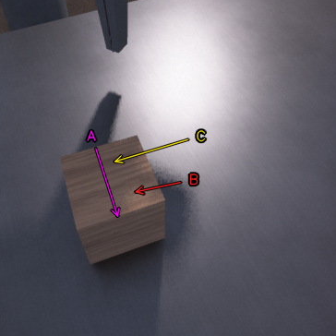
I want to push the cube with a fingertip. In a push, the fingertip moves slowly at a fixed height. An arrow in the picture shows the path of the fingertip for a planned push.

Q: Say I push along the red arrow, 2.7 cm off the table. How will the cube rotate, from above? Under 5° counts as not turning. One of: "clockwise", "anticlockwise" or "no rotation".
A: no rotation
